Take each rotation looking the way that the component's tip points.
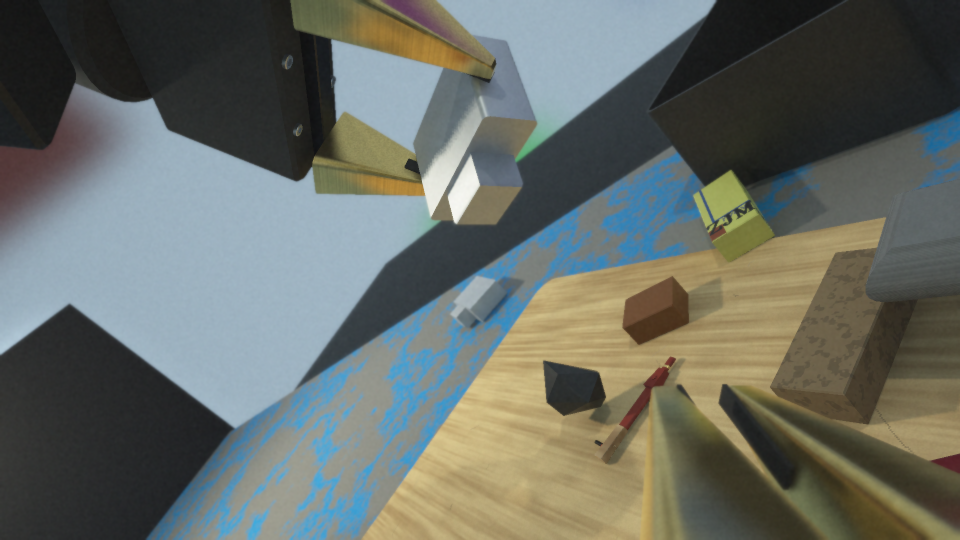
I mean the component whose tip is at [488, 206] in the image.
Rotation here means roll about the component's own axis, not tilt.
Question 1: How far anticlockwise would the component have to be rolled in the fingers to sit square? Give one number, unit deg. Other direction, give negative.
-12
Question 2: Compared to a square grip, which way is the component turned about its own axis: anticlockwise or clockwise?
Anticlockwise
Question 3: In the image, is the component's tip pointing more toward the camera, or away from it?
Toward
